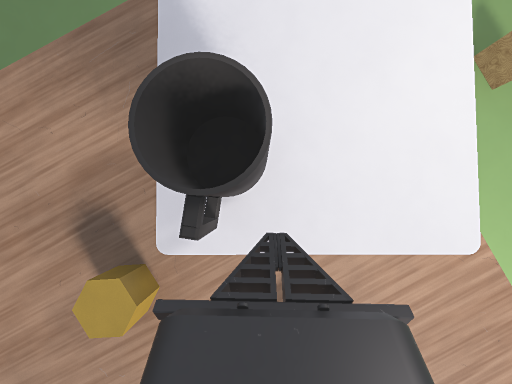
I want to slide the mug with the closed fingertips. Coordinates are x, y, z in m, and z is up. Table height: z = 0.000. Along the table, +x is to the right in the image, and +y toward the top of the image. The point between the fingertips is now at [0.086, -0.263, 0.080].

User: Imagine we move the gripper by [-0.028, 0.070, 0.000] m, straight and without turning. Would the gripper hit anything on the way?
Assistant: Yes.

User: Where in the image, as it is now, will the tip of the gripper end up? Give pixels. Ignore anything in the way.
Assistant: [231, 122]

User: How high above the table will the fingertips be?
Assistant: 0.080 m

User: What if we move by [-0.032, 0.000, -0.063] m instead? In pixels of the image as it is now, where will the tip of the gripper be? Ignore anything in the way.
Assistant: [235, 223]

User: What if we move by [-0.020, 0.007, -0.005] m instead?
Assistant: [244, 222]
